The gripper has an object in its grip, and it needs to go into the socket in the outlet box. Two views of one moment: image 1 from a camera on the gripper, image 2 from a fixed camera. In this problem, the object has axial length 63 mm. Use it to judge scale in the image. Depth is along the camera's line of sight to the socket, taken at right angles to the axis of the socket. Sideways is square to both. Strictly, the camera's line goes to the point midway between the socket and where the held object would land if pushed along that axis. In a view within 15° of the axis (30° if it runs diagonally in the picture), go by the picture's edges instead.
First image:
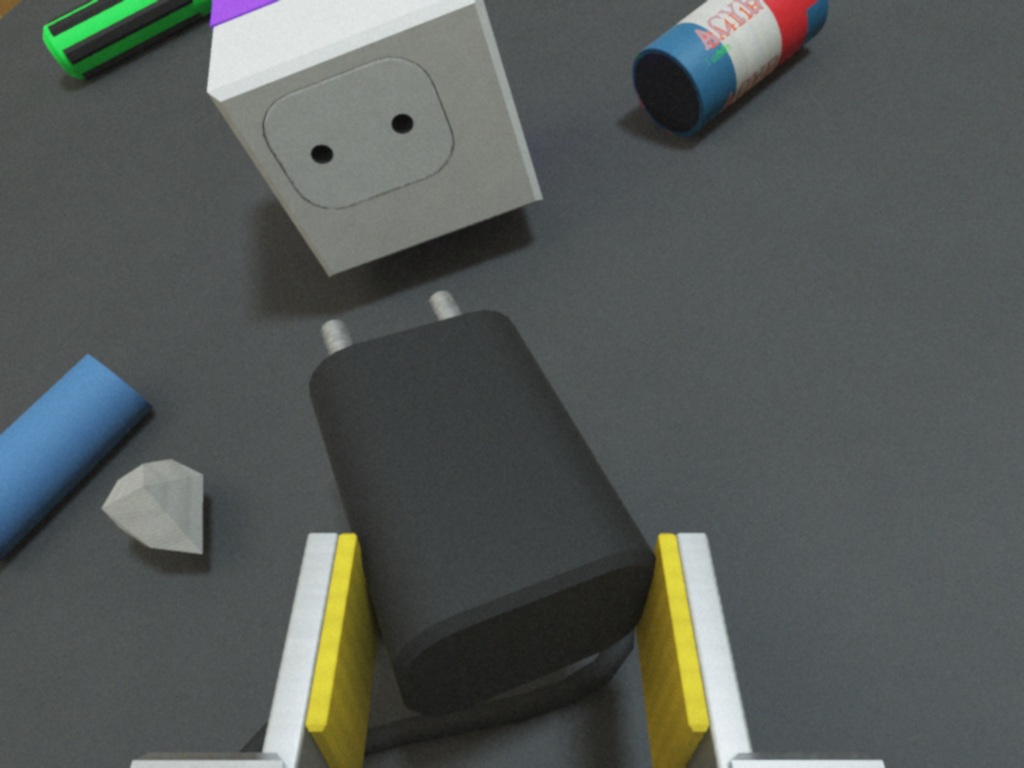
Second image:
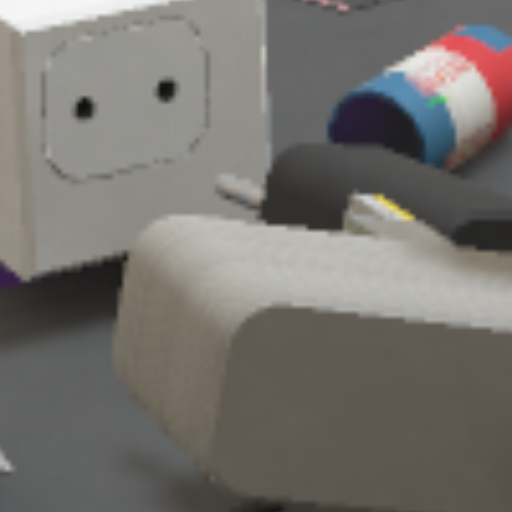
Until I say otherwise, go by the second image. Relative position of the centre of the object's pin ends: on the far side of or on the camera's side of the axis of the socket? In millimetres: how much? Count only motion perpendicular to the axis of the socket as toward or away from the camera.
0 mm
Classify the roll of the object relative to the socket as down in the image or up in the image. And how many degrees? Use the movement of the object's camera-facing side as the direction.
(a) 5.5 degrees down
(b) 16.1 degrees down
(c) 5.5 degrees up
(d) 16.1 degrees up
d
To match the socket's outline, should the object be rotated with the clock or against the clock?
against
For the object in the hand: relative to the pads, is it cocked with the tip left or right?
Left
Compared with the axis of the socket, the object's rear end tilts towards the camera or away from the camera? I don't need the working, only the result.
Away
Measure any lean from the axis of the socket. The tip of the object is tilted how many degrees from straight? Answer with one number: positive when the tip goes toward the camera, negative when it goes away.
+8.6°
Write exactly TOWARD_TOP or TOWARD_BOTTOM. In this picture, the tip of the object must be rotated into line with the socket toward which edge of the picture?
TOWARD_TOP
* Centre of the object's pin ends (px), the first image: [387, 313]
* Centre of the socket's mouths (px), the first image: [362, 139]
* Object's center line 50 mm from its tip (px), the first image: [493, 552]
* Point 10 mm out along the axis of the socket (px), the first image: [365, 165]
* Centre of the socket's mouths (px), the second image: [126, 99]
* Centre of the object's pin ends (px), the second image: [260, 184]
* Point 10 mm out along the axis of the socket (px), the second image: [148, 114]
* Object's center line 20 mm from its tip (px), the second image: [331, 214]
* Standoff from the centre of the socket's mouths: 55 mm
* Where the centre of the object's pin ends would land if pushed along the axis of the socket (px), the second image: [126, 99]
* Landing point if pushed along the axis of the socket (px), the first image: [362, 139]
